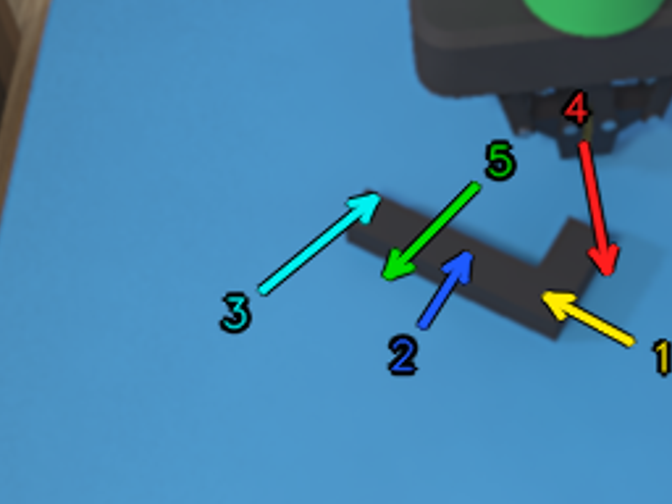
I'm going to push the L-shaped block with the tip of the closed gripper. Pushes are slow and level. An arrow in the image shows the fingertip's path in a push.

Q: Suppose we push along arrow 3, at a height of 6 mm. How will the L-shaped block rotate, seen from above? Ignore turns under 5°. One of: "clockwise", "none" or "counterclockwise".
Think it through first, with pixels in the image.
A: The push goes from [262, 290] to [374, 198].
In the image, it goes mostly right.
The center of mass is at [484, 263].
The push's line passes above the center of mass.
Pushing right, above the center of mass, turns it clockwise.
Answer: clockwise
